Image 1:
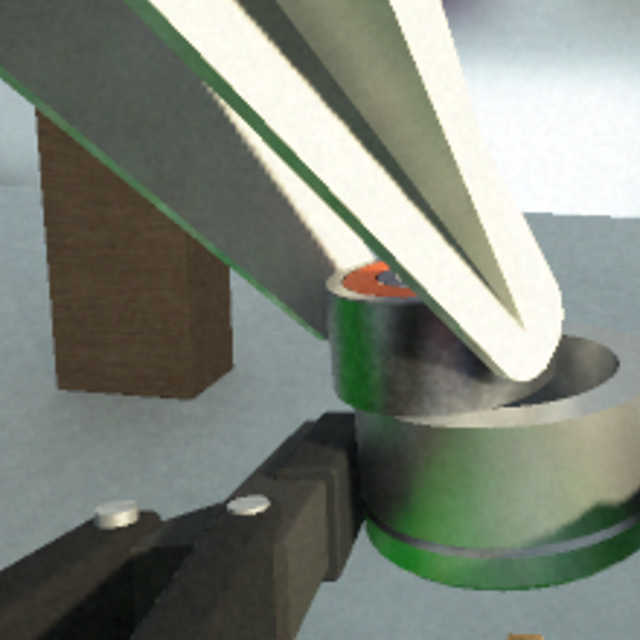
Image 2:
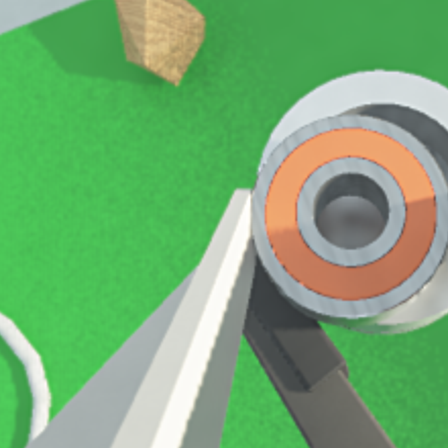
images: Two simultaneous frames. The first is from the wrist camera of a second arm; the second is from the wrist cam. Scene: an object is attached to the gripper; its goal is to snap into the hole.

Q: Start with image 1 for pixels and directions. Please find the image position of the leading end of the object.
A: (445, 374)

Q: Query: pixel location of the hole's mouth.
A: (508, 365)

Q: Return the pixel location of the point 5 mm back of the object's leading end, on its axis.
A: (443, 342)

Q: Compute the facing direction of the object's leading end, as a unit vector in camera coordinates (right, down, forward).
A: [0.06, 0.98, 0.17]

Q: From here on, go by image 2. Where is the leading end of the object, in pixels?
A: (350, 230)

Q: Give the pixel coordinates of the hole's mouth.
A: (383, 188)

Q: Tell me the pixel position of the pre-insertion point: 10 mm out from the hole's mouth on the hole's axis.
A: (386, 174)

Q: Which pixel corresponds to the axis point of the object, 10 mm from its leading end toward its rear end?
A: (350, 218)

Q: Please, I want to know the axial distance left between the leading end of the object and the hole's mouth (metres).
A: 0.000

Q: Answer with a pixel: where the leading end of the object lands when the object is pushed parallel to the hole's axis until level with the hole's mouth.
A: (350, 230)

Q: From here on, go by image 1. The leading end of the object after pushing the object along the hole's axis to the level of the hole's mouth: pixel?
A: (445, 374)

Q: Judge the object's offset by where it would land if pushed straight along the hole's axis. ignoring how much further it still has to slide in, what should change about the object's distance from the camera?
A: make it farther

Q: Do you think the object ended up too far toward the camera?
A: Yes

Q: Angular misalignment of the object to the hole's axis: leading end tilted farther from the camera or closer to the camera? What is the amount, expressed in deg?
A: 0°

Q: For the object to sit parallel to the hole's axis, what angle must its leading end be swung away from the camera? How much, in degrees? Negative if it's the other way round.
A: 0

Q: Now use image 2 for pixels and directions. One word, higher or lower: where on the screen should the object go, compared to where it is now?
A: higher

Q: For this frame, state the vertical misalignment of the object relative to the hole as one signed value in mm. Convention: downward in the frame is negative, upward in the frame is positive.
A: -8 mm
